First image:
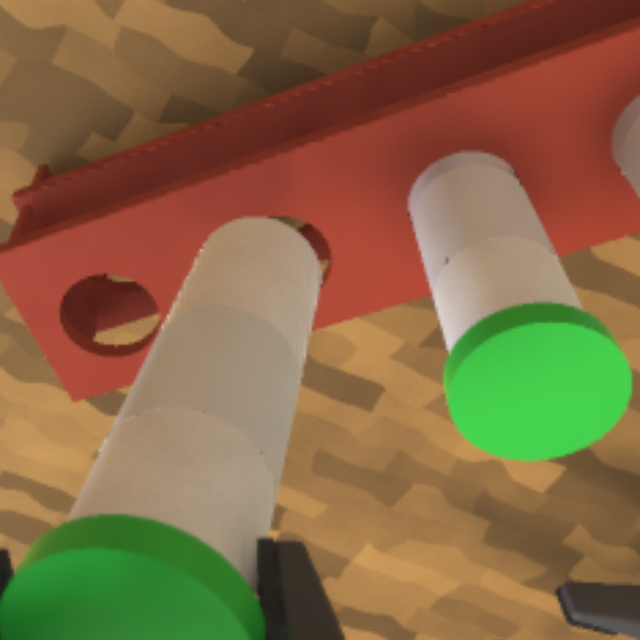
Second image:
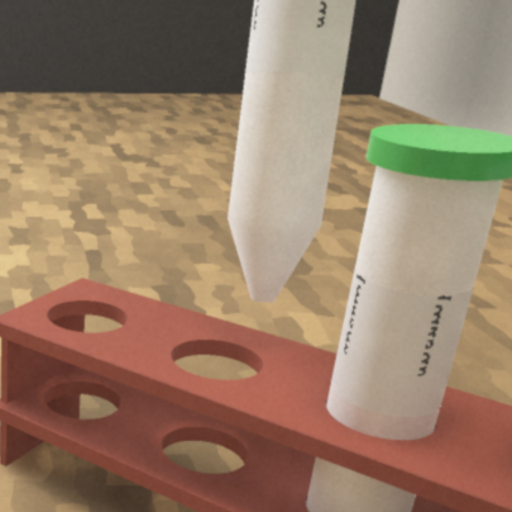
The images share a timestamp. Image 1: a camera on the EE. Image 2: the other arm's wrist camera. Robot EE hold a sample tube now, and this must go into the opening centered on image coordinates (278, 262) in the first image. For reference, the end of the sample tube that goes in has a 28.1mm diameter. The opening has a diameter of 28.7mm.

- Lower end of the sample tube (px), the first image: [272, 232]
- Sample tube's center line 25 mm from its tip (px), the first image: [258, 274]
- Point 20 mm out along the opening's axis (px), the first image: [280, 304]
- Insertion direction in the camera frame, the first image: [0.08, -0.51, 0.86]
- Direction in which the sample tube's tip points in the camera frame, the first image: [0.23, -0.39, 0.89]
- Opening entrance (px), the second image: [216, 358]
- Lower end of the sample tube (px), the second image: [262, 300]
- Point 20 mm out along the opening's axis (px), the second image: [224, 300]
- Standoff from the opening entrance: 16 mm
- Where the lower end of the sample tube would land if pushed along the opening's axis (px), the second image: [255, 344]
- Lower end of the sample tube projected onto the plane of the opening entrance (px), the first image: [271, 201]
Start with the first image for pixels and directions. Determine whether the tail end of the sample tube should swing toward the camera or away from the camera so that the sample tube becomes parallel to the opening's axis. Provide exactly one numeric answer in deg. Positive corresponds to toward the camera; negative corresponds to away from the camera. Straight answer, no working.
-8
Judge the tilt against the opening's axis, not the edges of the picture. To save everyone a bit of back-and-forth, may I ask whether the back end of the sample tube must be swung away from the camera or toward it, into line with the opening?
Away
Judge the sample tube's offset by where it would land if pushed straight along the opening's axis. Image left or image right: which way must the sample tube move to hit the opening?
Image right
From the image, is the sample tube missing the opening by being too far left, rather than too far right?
Yes
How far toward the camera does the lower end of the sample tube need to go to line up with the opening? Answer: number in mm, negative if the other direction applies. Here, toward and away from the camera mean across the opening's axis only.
-19
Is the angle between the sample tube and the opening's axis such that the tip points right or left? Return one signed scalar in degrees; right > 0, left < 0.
8
